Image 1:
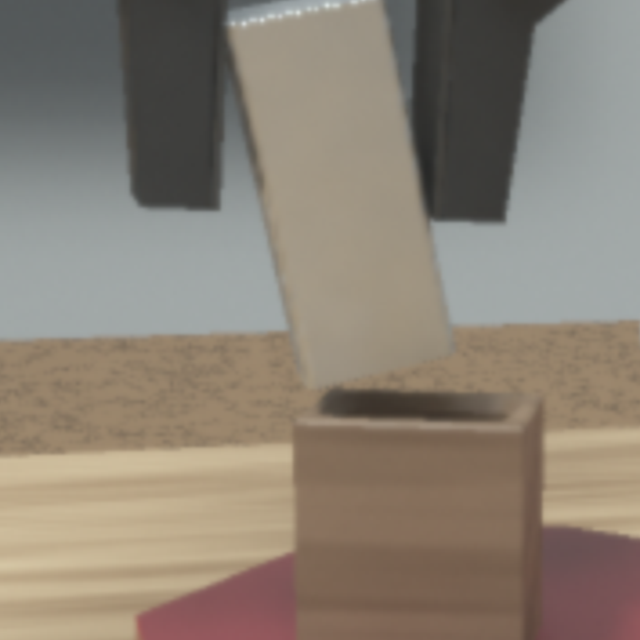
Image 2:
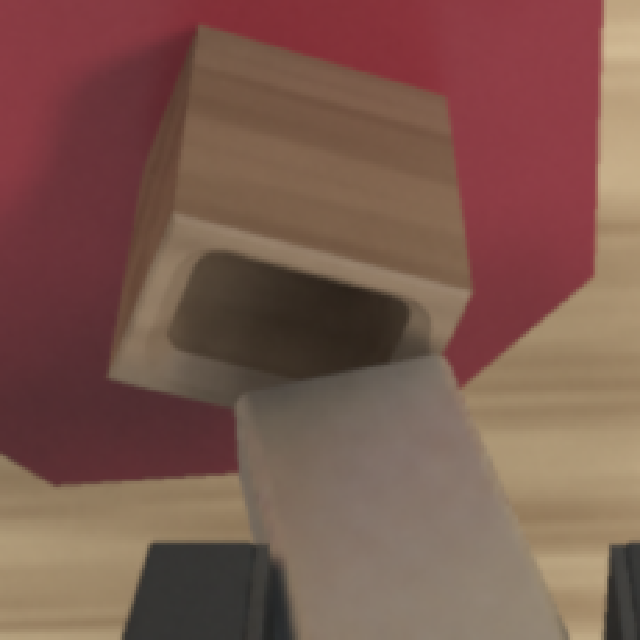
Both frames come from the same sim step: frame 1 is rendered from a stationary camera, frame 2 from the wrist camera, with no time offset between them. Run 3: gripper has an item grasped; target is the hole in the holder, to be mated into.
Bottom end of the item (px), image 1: x=376, y=360
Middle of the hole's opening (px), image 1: x=422, y=406
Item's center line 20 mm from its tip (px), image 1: x=337, y=180
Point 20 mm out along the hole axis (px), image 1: x=421, y=218
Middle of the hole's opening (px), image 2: x=289, y=339
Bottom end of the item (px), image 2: x=345, y=422
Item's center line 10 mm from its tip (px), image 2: x=377, y=521
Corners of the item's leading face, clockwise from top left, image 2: x=234, y=394, x=448, y=351, x=449, y=449, x=240, y=494
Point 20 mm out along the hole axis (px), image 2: x=283, y=566
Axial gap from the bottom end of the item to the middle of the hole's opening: 4.3 mm
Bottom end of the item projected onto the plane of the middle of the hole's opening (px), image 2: x=344, y=379
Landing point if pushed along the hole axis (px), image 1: x=377, y=399
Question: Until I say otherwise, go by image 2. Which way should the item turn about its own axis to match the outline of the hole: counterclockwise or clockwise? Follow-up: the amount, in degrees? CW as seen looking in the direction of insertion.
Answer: Clockwise, 21°
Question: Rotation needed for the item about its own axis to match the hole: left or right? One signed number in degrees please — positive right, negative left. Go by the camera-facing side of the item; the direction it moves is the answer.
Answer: 21
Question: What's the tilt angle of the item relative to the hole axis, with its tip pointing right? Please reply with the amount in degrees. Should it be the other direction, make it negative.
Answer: -12
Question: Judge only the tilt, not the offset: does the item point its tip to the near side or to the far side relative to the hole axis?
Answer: Far side
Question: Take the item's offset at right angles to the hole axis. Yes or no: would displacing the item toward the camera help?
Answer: Yes
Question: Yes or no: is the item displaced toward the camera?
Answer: No
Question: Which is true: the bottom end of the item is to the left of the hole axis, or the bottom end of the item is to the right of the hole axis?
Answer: Right
